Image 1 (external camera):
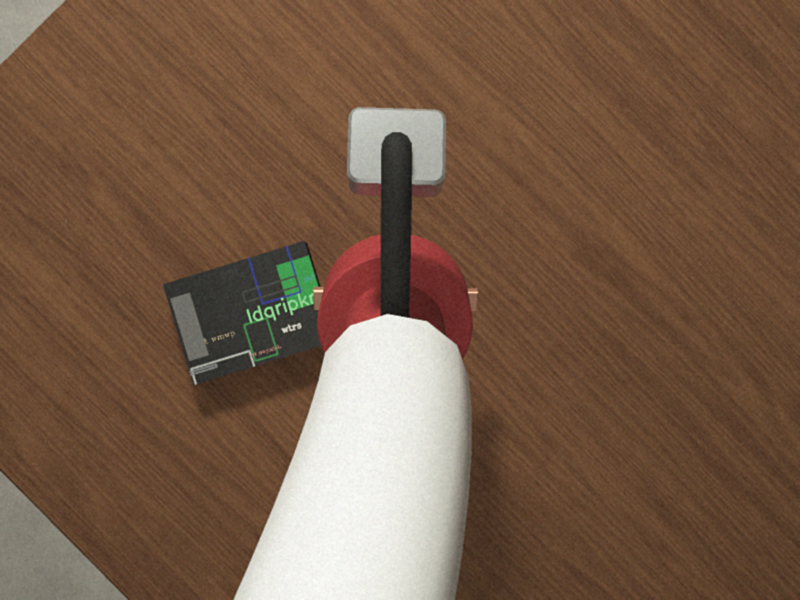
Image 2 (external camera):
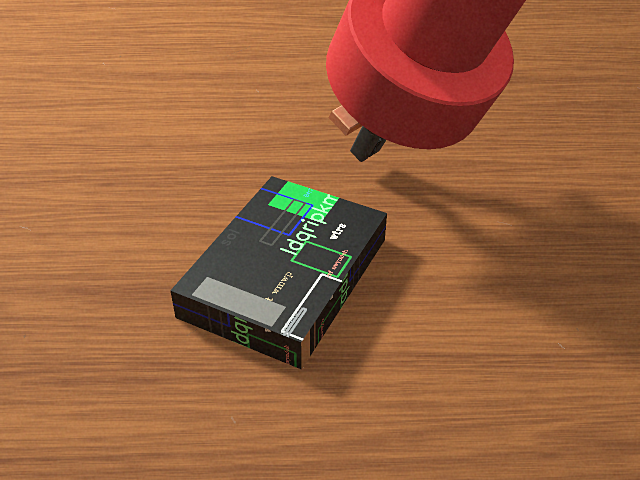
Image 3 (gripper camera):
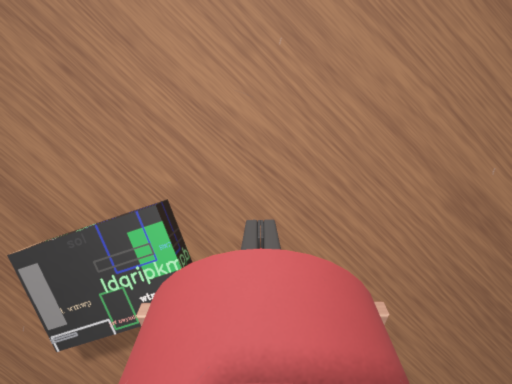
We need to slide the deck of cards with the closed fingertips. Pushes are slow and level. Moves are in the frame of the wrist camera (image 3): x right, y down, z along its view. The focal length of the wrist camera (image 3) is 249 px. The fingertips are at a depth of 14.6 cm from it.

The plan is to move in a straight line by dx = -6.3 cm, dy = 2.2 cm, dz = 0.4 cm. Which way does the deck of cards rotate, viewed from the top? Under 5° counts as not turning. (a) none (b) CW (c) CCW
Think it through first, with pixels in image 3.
The push goes from [260, 226] to [155, 261].
In image 3, it goes mostly left.
The center of mass is at [112, 274]. Projected to the push's height, it's at [109, 277].
The push's line passes through the center of mass.
Pushing left, through the center of mass, slides it with almost no turn.
Answer: a

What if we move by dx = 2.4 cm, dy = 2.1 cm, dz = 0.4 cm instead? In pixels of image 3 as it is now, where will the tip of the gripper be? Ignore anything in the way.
[300, 260]

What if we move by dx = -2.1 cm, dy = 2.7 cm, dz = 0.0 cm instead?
[225, 272]
